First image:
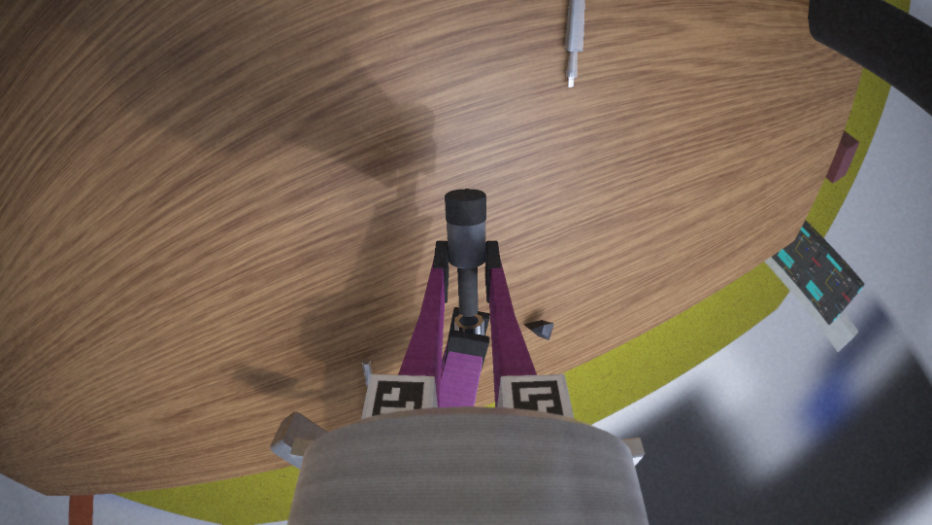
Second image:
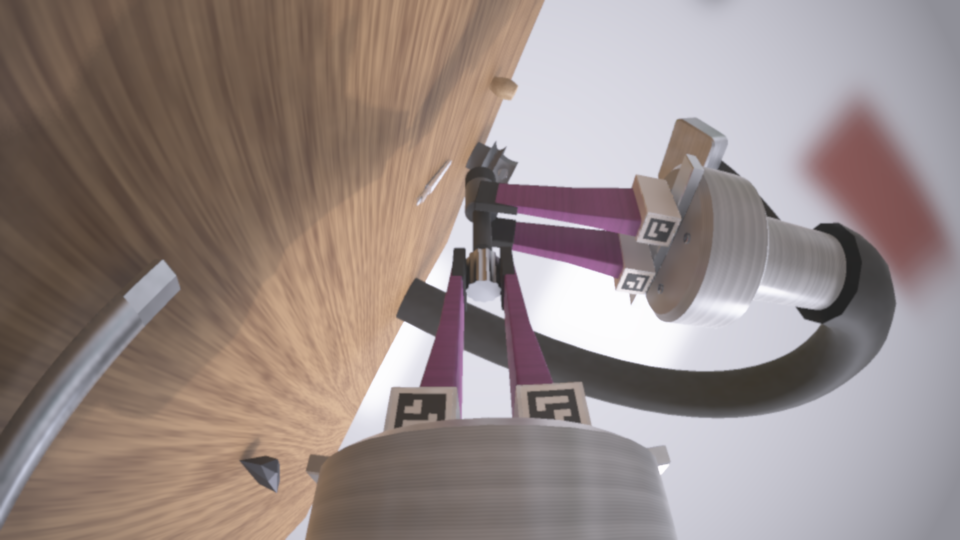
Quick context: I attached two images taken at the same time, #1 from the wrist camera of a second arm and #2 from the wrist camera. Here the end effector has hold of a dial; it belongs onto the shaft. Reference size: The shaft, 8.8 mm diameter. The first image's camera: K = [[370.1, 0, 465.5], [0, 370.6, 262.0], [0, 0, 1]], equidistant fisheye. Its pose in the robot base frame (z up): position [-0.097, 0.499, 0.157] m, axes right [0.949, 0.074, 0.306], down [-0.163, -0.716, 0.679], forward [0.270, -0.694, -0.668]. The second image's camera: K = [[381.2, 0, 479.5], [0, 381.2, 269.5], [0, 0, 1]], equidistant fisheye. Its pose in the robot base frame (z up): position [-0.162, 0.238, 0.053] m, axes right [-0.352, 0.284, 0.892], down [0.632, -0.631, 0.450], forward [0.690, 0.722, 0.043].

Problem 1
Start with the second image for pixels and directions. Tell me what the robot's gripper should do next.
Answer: It's lined up and straight, so push it straight on.
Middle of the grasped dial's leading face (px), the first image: x=468, y=320
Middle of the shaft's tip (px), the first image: x=468, y=313
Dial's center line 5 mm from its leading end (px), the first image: x=469, y=328
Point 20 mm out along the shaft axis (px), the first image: x=469, y=346
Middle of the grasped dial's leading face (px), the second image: x=482, y=260
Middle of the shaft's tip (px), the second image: x=482, y=253
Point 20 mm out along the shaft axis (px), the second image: x=483, y=288
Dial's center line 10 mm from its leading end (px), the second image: x=483, y=277
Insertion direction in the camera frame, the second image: [-0.01, -0.74, 0.67]
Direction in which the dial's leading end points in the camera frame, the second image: [-0.01, -0.74, 0.67]
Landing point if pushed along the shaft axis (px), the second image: x=482, y=253
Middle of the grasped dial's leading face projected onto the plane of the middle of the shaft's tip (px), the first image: x=468, y=313
